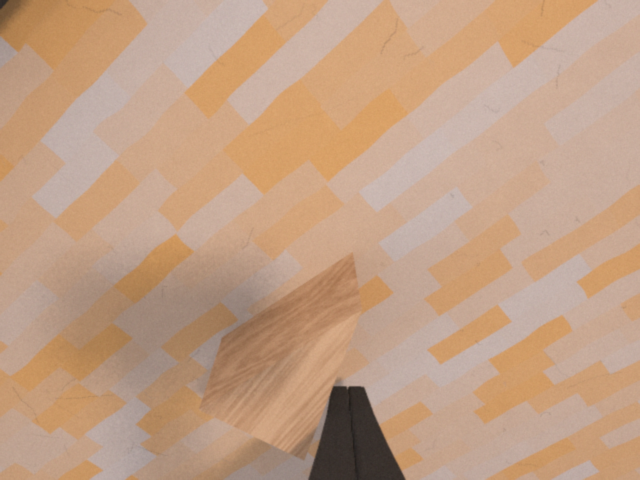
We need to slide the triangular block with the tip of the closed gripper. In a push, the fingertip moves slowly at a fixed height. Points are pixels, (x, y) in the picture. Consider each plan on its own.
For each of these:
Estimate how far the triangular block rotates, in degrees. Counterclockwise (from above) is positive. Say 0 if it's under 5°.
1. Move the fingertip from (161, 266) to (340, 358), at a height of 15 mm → -42
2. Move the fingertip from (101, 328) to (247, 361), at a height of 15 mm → 27
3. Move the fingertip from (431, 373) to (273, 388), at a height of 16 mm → -38
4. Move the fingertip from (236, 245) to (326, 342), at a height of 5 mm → -39
